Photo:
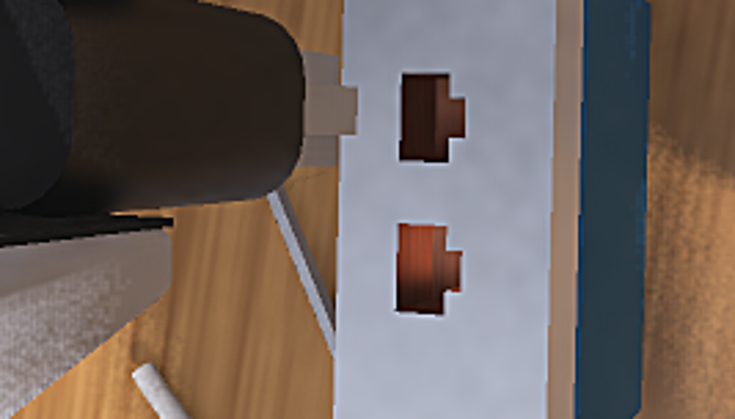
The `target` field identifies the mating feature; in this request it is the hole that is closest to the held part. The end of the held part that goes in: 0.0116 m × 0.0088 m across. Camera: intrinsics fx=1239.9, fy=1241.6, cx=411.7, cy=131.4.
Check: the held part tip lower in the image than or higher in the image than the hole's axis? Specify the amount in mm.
0.0 mm
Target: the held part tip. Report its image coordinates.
(310, 110)
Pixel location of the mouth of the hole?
(424, 117)
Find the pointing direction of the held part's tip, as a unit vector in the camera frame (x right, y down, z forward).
[0.34, 0.01, 0.94]
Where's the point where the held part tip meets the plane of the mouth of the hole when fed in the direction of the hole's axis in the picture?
(425, 117)
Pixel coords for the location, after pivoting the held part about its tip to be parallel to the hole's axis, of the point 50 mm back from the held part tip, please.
(7, 92)
